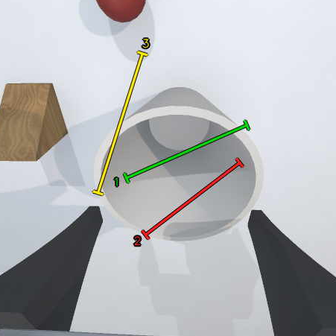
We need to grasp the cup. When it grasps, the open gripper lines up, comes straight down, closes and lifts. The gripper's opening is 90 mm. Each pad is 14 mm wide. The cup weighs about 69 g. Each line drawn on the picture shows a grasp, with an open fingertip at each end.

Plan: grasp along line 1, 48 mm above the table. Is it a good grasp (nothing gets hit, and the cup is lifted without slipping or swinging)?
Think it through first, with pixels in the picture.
Open fingertips: (126, 178) and (246, 125)
Way in: clear.
The fingers overlap it by 40 mm from their tips.
Width at the pads: 81 mm
Once gripped, the pads press on it head-on.
Weight: about 69 g
Center of mass: (178, 144), 4 mm horizontally from the middle of where it's gripped
The pads can hold that.
Answer: Yes.
